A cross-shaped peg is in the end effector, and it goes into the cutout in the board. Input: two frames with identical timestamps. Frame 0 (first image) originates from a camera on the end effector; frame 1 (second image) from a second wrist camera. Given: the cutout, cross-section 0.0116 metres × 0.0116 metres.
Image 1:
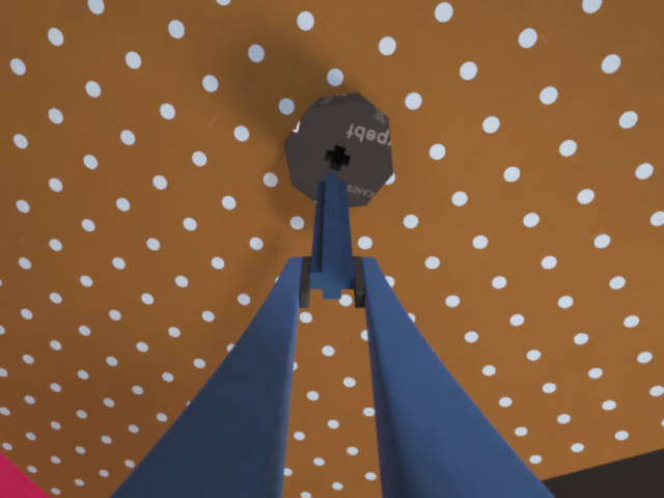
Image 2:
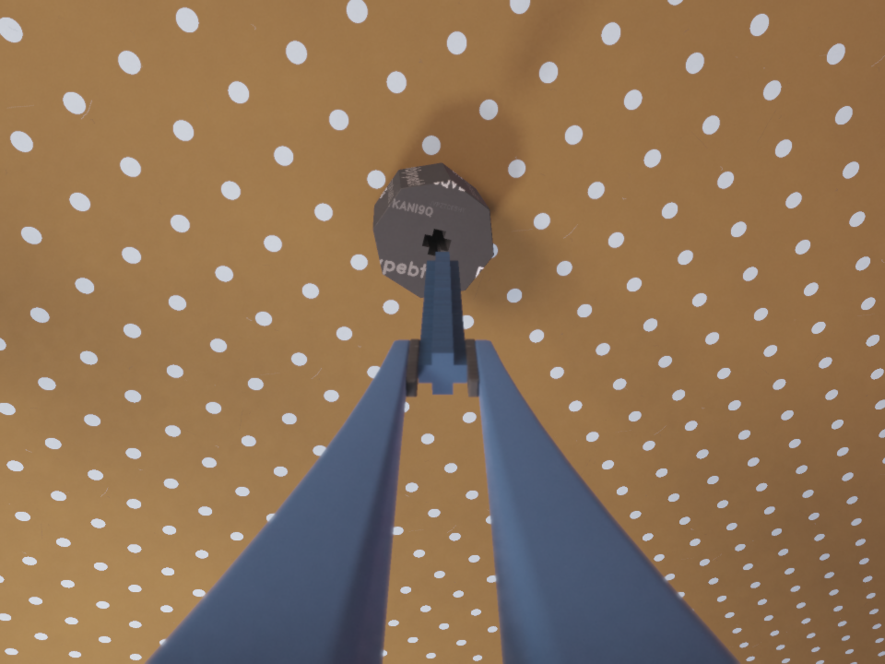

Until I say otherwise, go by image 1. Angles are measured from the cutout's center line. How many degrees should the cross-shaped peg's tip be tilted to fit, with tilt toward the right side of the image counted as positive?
6°

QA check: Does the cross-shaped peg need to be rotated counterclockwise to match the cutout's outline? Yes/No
No

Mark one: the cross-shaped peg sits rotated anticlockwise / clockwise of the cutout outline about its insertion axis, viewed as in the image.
anticlockwise

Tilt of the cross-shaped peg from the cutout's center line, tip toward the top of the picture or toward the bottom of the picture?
up

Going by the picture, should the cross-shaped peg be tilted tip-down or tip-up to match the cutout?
tip-down

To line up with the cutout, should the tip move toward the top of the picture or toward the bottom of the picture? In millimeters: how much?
up, 3 mm

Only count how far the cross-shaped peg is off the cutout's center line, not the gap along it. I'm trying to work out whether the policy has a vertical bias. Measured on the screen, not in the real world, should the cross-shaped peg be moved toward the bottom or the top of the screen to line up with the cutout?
Top
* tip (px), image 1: (332, 186)
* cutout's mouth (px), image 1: (337, 158)
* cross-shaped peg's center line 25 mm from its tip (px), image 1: (332, 210)
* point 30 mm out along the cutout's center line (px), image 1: (330, 175)
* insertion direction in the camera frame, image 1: [0.10, -0.42, 0.90]
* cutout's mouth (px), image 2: (436, 242)
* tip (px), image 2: (442, 266)
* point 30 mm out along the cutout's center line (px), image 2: (443, 269)
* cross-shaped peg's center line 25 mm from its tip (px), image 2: (442, 293)
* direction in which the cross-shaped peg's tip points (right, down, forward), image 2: [0.00, -0.45, 0.89]
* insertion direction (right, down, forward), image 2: [-0.10, -0.48, 0.87]
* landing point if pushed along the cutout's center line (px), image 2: (434, 235)
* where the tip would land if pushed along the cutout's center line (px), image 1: (339, 164)

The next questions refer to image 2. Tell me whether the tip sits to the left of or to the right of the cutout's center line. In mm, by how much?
0 mm
